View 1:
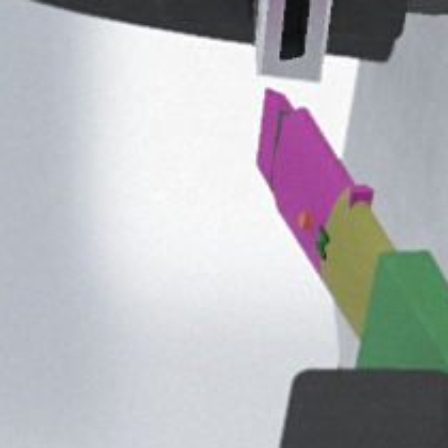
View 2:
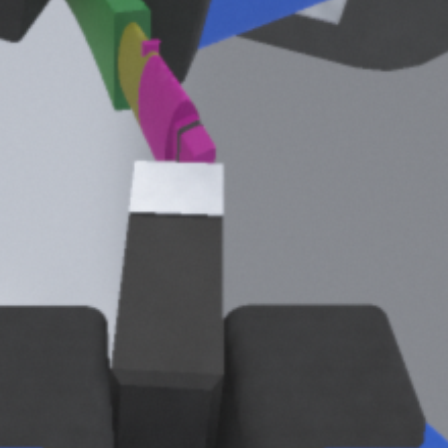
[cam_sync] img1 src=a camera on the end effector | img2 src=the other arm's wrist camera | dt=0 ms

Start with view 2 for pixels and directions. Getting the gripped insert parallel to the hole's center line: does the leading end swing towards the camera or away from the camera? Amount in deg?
away, 0.2°
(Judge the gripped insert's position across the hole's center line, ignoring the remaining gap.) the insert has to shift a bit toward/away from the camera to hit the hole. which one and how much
toward, 3.6 mm
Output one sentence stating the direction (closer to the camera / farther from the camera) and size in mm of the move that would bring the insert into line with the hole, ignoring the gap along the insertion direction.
Move it 3.6 mm closer to the camera.
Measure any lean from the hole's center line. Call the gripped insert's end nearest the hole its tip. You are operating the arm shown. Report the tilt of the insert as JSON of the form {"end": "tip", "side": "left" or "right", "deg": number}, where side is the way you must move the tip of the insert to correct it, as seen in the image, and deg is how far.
{"end": "tip", "side": "left", "deg": 15.7}
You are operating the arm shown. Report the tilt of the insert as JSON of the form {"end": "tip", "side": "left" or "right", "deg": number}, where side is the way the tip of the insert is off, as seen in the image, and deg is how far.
{"end": "tip", "side": "right", "deg": 15.7}
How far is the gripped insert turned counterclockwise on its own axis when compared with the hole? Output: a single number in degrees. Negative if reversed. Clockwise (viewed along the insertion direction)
-1.4
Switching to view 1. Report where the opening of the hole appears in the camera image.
(295, 21)
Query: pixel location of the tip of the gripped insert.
(270, 126)
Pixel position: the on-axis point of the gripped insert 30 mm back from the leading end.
(410, 349)
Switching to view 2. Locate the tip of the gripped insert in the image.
(202, 185)
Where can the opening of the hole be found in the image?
(173, 229)
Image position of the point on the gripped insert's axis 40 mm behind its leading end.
(104, 14)
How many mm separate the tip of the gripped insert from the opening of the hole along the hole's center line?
13.2 mm
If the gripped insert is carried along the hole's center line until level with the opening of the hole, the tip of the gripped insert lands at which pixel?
(200, 274)
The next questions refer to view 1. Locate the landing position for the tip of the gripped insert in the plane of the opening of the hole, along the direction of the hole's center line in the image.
(266, 59)
